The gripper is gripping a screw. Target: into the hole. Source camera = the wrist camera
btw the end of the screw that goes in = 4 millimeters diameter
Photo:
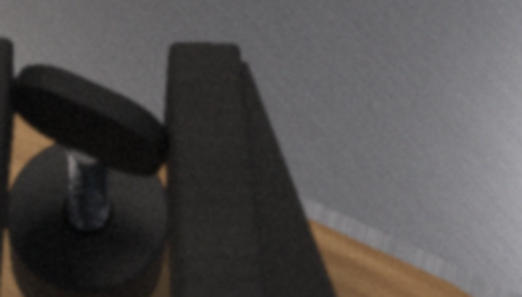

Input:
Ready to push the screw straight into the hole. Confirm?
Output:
Yes. It's lined up and straight, so guide it straight in.
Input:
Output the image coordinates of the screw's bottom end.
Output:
(88, 211)
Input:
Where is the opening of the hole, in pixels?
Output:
(88, 211)
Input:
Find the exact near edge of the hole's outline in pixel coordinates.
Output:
(87, 236)
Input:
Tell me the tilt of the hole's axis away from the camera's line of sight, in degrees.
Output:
21°
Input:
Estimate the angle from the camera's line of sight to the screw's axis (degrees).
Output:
21°
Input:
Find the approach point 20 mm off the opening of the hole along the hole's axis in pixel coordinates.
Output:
(90, 125)
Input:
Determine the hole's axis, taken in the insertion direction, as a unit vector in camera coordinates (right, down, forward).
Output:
[-0.01, 0.53, 0.85]
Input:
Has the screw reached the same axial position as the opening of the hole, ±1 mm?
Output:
yes
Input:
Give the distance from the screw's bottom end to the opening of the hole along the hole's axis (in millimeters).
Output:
0 mm
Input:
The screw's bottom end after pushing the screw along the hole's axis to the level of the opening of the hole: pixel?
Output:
(87, 212)
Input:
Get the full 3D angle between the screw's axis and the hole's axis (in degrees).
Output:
0°
